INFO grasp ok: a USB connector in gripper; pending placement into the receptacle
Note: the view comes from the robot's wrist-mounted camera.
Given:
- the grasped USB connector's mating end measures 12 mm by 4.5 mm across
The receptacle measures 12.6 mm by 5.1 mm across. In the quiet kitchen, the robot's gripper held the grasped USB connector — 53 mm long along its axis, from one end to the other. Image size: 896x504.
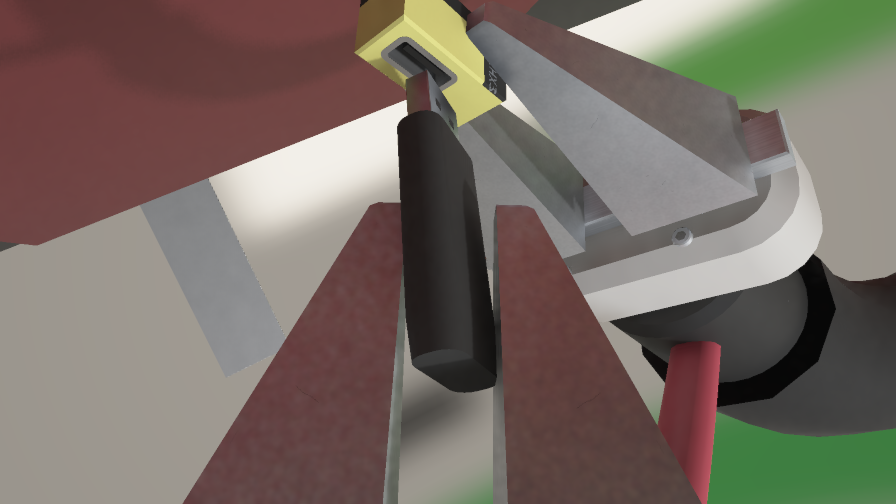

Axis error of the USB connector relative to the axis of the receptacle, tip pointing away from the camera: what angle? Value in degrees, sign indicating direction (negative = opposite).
7
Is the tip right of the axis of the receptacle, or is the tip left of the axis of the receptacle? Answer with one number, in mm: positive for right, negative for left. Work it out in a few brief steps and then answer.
Tip at [431, 96], receptacle at [420, 66]
Gap along the axis ≈ 6.7 mm
Pushed straight in, it lands at [432, 69]
Its miss has a component of 12.6 px right
Scale that way ≈ 5.34 px/mm
Offset = 12.6 / 5.34 = 2.4 mm
Answer: 2.4
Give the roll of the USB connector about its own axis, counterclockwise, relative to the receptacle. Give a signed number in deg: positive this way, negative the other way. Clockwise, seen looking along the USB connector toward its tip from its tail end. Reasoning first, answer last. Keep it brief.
Across its tip, its midline runs from [420, 101] to [442, 91]
Matched to the receptacle, that would run from [422, 103] to [440, 89]
So it's rolled about 17° clockwise
Answer: -17
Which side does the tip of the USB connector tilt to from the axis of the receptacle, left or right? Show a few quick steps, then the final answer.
Tip at [431, 96]
50 mm back along its center line: [455, 349]
If it were straight, that would be at [419, 364]
The difference has a component of 33.3 px right
At about 7.1 px/mm, that's 33.3 / 7.1 = 4.7 mm
Its tail end leans asin(4.7 / 50) = 5° that way, so its tip points left
Answer: left
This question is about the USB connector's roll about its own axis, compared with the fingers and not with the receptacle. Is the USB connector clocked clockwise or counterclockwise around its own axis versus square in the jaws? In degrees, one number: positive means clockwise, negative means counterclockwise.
-26
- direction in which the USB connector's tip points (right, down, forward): [-0.08, -0.83, 0.55]
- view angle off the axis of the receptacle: 46°
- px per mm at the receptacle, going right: 5.3
